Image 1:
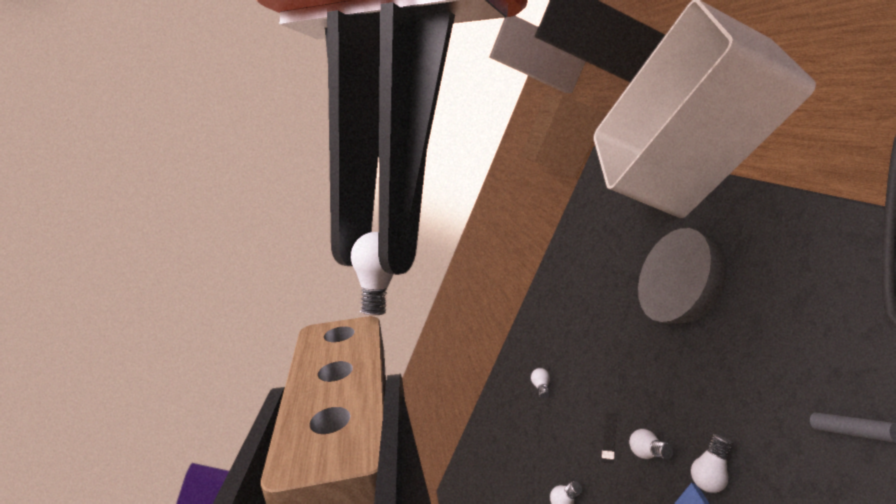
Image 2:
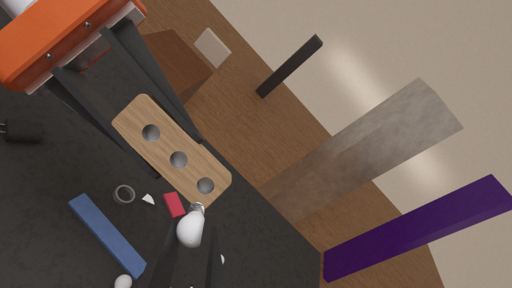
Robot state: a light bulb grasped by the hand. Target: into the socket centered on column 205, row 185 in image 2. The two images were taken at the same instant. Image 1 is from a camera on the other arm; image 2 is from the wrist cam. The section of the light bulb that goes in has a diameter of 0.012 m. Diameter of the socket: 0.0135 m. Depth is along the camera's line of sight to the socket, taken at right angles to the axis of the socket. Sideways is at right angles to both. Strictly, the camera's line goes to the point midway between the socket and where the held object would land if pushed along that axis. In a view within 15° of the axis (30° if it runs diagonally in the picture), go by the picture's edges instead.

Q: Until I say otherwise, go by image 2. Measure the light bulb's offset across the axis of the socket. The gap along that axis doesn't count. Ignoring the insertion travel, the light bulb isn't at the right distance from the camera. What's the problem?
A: It's too far from the camera.

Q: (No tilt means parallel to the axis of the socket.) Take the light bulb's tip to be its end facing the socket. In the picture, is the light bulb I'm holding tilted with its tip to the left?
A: Yes

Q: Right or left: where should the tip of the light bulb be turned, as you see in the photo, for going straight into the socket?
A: right

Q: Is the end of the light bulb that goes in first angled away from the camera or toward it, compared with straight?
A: toward

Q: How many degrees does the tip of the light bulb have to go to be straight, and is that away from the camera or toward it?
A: 15°, away from the camera

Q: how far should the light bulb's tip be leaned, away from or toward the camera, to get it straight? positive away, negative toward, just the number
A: +15°
